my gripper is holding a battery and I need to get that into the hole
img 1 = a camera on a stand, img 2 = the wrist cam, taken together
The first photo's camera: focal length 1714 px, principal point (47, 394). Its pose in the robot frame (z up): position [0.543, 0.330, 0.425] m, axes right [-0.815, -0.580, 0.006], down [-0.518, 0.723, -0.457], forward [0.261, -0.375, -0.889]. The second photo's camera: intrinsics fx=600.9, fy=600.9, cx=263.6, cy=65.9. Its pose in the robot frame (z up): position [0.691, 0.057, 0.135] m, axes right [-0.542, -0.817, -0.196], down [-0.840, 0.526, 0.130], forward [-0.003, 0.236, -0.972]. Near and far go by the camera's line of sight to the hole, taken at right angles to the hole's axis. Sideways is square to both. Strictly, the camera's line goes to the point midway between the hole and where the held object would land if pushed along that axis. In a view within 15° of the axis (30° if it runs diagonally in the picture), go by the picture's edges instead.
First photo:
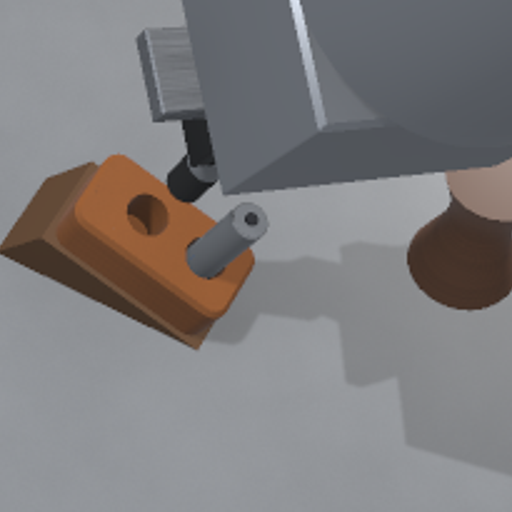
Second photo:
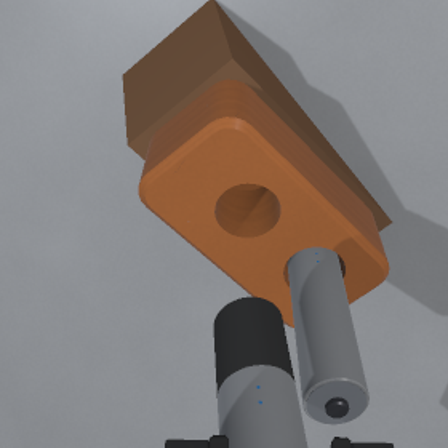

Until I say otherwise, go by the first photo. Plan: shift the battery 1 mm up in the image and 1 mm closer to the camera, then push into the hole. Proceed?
No. That move goes the wrong way. Swing the battery's rear end 5.2° closer to the camera, pivoting on its tip. Shift the battery 1 mm up in the image and 1 mm farther from the camera. Then push it straight in.
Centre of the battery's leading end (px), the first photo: (183, 185)
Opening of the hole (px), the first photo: (147, 215)
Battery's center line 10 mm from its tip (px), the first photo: (201, 168)
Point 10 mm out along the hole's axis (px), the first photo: (161, 201)
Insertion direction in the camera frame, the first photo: [-0.32, 0.27, 0.91]
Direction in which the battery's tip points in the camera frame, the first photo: [-0.37, 0.33, 0.87]
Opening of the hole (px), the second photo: (247, 211)
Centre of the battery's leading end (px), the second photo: (248, 322)
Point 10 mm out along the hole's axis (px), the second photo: (248, 247)
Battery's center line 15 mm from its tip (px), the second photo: (259, 410)
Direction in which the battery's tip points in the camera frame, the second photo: [-0.12, -0.36, 0.93]
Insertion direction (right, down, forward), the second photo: [-0.04, -0.40, 0.91]
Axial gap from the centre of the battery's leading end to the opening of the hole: 25 mm
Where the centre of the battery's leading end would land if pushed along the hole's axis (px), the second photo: (245, 217)
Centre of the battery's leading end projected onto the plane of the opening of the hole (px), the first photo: (148, 220)
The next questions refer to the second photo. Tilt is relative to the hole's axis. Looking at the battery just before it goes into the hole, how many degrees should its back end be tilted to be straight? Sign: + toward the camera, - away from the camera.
-2.7°
